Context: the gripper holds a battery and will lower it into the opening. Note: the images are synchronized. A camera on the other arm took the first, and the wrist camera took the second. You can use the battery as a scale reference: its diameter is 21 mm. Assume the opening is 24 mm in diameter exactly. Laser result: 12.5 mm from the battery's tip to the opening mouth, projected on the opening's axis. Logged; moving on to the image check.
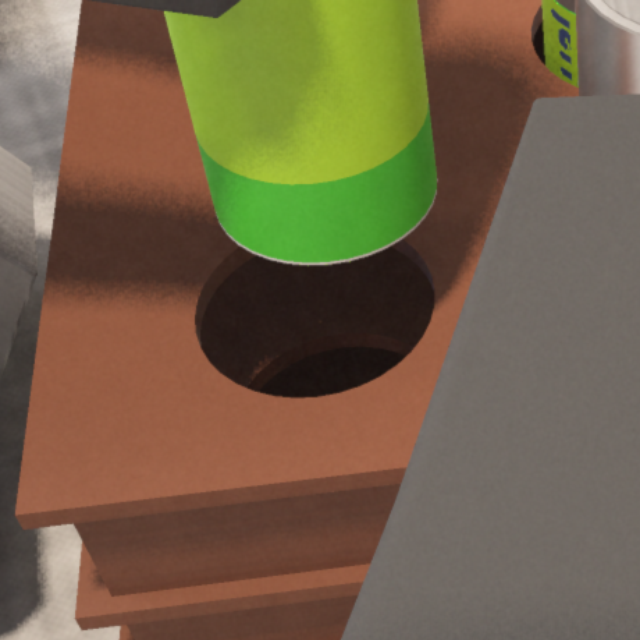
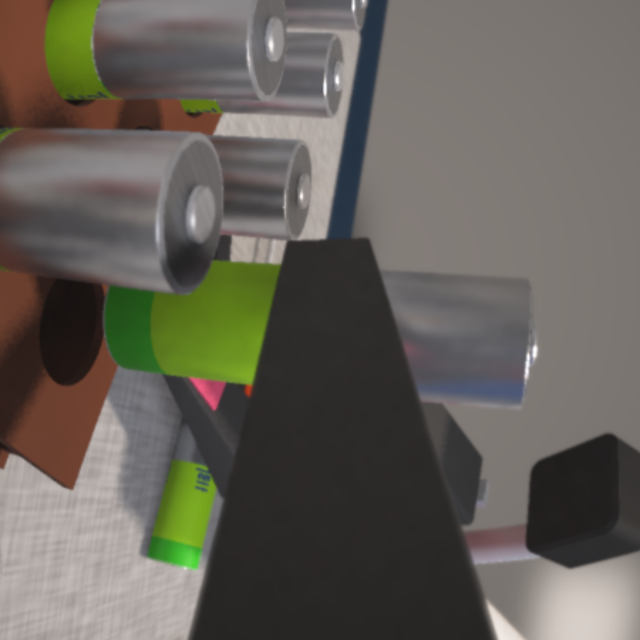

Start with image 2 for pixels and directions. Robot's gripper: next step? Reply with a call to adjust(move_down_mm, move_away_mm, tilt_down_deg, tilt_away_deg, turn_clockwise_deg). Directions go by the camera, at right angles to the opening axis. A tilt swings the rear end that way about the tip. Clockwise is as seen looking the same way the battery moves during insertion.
adjust(4.0, 0.9, 3, 3, 0)
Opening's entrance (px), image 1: [315, 304]
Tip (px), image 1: [327, 192]
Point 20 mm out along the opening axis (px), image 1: [278, 156]
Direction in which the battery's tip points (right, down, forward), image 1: [0.00, 0.68, 0.73]
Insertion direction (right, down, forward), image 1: [0.01, 0.63, 0.78]
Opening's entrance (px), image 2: [75, 325]
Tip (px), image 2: [131, 312]
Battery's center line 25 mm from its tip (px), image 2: [258, 323]
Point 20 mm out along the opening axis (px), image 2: [166, 340]
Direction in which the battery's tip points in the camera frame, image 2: [-0.97, -0.06, 0.25]
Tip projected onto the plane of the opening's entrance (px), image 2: [76, 304]
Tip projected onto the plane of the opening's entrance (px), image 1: [346, 281]
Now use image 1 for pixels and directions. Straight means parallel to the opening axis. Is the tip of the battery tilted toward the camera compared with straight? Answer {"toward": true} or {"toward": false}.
{"toward": true}
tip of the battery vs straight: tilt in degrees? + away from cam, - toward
-3.5°
